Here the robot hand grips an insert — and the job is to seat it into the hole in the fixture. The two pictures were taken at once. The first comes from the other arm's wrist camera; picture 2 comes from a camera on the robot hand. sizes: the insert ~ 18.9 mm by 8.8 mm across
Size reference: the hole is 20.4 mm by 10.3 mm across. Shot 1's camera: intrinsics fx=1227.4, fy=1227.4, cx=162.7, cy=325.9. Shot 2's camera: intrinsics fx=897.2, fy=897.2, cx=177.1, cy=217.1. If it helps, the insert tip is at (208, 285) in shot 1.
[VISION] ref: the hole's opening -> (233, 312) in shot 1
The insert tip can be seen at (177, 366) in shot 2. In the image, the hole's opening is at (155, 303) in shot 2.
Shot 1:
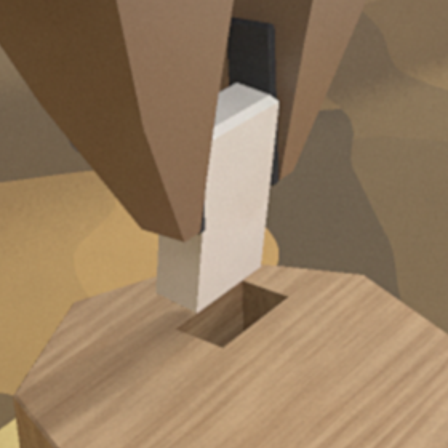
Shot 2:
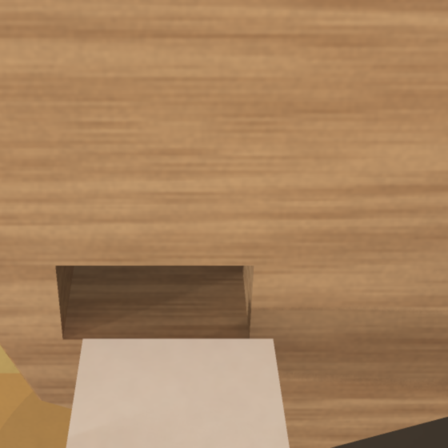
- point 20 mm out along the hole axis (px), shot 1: (232, 213)
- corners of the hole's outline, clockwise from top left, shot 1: (175, 329), (242, 280), (289, 296), (222, 348)
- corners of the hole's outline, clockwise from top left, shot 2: (55, 265), (253, 265), (249, 339), (62, 339)
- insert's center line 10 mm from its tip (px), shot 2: (177, 434)
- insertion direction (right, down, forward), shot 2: [0.00, -0.58, 0.82]
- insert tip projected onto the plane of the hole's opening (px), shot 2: (177, 328)
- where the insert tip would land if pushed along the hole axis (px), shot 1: (209, 312)
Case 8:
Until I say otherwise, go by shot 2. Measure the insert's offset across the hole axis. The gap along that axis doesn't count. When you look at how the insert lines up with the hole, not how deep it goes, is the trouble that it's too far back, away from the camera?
Yes
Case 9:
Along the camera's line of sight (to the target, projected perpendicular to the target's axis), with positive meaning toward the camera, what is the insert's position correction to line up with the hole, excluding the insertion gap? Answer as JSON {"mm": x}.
{"mm": 3}
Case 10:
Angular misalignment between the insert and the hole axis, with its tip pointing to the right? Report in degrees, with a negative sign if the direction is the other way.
0
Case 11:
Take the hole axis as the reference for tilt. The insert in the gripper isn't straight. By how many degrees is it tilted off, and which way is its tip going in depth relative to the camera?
6°, tip away from the camera
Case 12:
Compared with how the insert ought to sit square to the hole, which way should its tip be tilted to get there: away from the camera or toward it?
Toward it
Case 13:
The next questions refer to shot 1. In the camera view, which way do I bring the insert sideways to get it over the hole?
To the right
